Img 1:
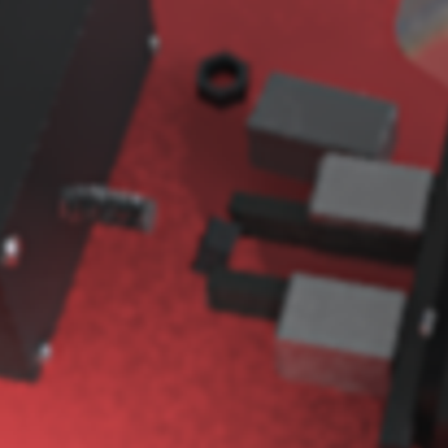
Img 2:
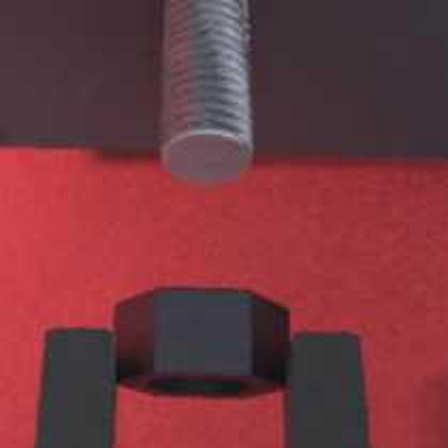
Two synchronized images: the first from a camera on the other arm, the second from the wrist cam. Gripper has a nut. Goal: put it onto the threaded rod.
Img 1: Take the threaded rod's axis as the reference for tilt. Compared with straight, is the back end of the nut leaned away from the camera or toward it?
Away from the camera
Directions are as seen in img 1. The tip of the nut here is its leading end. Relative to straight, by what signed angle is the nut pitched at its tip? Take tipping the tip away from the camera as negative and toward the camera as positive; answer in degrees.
+15°
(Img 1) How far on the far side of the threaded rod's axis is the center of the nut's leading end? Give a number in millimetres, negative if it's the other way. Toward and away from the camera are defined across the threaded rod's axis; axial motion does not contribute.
5.9
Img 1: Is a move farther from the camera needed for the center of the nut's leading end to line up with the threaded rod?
No
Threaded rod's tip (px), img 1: (152, 216)
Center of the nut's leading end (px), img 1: (200, 243)
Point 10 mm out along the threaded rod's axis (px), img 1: (198, 224)
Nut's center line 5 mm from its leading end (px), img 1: (222, 251)
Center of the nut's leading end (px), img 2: (202, 304)
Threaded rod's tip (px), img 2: (206, 160)
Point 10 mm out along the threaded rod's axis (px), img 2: (207, 259)
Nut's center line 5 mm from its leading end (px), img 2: (200, 364)
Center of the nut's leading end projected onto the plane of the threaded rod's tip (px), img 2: (202, 208)
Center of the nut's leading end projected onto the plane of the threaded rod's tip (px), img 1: (155, 235)
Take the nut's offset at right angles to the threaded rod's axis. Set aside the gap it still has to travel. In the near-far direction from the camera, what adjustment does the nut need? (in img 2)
Move it nearer the camera.
